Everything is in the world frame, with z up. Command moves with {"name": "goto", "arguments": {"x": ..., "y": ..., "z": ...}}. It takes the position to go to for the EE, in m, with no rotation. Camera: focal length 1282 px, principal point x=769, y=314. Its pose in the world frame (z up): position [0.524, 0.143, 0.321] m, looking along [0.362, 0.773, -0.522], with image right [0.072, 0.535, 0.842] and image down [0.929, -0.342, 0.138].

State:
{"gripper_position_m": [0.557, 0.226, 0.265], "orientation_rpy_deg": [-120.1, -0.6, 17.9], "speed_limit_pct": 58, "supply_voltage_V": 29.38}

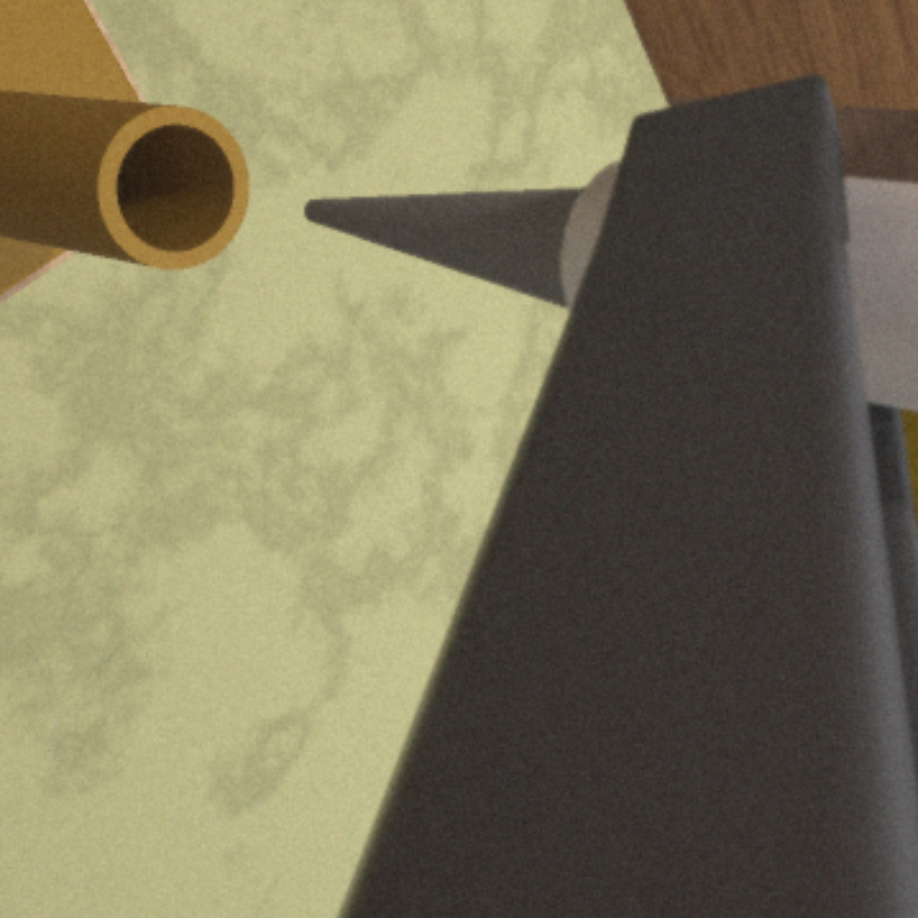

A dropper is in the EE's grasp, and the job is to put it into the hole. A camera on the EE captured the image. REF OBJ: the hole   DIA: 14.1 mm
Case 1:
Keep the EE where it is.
{"name": "goto", "arguments": {"x": 0.557, "y": 0.226, "z": 0.265}}
